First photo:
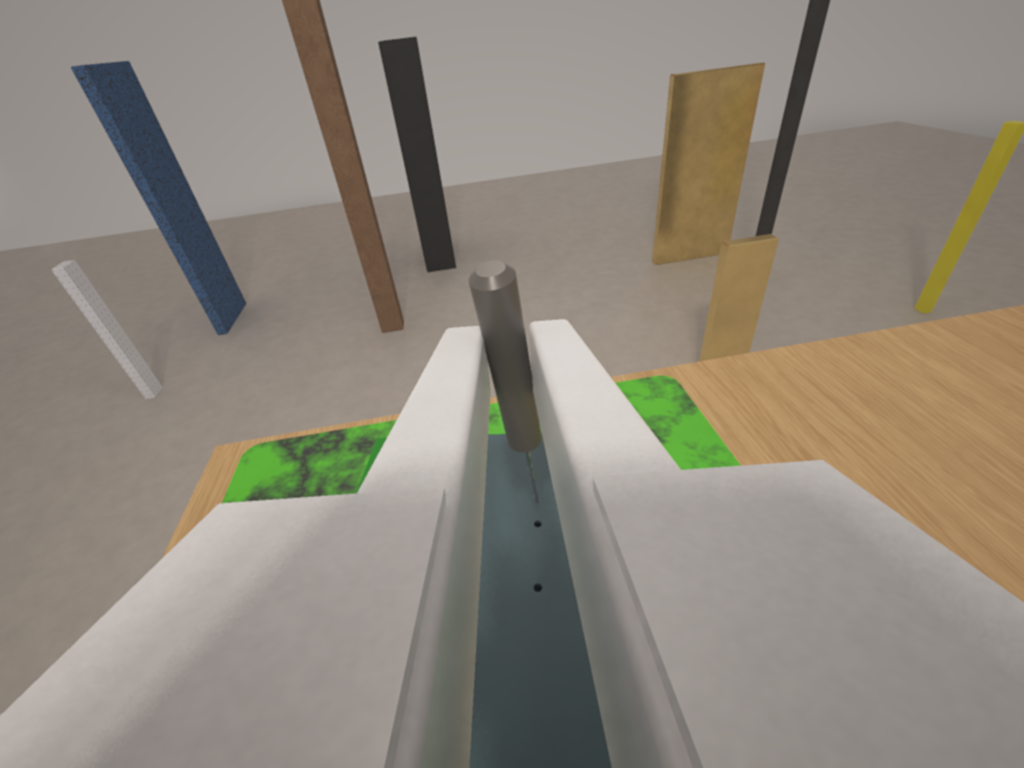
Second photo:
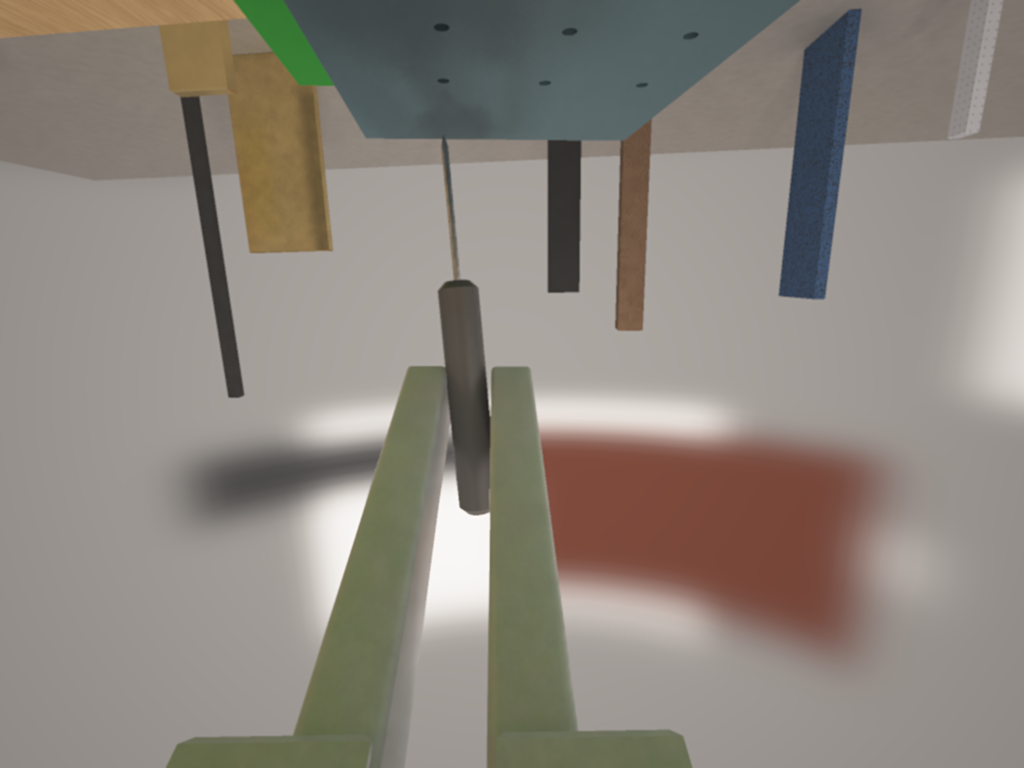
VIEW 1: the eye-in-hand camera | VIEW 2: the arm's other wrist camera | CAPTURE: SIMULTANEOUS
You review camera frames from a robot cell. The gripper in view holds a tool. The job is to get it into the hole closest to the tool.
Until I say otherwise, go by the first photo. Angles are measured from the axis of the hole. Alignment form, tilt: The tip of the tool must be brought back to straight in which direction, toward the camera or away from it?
The tip must be brought back 7.3° toward the camera.
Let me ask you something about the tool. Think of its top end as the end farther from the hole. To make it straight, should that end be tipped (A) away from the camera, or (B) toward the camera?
A
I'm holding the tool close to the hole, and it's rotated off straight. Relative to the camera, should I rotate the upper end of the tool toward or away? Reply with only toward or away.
away
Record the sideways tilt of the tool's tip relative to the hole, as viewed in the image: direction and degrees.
Right, 3.3°
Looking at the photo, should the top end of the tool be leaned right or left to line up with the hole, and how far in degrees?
Right, 3.3°
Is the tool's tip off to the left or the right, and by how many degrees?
The right, 3.3°
